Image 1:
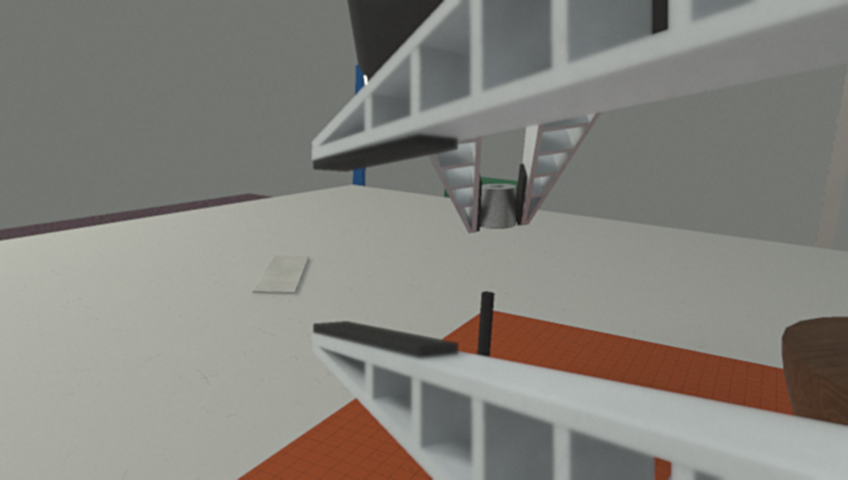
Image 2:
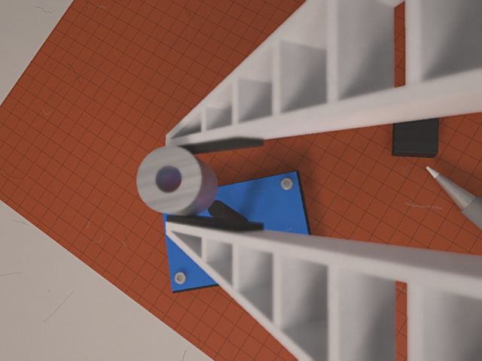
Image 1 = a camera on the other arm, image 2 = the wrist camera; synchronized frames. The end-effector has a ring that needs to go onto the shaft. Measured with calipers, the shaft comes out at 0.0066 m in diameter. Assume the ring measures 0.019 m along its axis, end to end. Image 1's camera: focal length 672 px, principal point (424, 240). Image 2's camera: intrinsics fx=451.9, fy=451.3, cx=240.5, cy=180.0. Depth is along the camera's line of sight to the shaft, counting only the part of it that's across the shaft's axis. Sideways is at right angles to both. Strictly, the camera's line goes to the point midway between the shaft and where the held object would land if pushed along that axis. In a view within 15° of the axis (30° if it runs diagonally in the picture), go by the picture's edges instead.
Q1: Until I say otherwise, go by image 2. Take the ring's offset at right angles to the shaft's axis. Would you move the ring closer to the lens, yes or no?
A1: Yes
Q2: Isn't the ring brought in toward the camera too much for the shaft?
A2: No
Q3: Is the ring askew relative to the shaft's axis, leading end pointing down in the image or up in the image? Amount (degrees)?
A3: up, 4 degrees
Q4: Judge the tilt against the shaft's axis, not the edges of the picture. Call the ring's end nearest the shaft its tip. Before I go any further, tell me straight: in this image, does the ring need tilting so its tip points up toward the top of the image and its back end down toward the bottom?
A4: No
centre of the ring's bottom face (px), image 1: (497, 225)
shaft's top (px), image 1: (488, 293)
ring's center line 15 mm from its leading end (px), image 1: (497, 194)
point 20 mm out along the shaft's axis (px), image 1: (491, 253)
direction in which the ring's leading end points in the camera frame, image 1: [0.02, 0.98, 0.22]
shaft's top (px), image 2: (216, 208)
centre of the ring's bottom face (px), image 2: (189, 186)
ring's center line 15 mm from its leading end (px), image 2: (173, 180)
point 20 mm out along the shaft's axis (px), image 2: (202, 200)
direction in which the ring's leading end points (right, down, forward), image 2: [0.18, 0.12, 0.98]
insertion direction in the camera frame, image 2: [0.18, 0.19, 0.97]
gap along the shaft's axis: 3.37 cm
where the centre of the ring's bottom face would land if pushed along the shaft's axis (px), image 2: (215, 203)
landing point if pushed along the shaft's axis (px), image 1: (492, 293)
